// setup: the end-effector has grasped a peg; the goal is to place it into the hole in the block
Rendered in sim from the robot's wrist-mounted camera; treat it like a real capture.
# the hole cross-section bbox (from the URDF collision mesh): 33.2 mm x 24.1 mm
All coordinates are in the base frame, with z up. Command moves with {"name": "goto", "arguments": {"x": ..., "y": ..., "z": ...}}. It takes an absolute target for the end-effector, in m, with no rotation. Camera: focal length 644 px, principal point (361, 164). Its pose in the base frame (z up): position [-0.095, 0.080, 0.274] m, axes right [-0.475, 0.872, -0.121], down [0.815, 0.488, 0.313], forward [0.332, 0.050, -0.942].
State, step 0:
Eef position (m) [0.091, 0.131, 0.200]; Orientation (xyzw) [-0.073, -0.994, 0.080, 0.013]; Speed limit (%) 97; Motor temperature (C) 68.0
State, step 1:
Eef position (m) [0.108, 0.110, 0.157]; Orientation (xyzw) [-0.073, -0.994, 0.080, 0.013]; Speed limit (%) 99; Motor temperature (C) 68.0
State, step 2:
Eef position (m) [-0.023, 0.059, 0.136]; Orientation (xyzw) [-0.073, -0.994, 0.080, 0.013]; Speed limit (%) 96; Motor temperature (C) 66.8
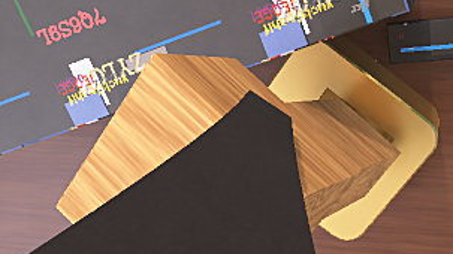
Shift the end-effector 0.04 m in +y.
{"name": "goto", "arguments": {"x": -0.023, "y": 0.099, "z": 0.136}}
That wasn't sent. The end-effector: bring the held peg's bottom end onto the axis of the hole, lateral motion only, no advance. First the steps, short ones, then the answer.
Now at [-0.023, 0.059, 0.136]
Move by [0.000, -0.005, 0.000]
x: -0.023 + 0.000 = -0.023
y: 0.059 - 0.005 = 0.054
z: 0.136 + 0.000 = 0.136
So: {"name": "goto", "arguments": {"x": -0.023, "y": 0.054, "z": 0.136}}
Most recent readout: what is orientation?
[-0.073, -0.994, 0.080, 0.013]
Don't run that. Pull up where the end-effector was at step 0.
[0.091, 0.131, 0.200]
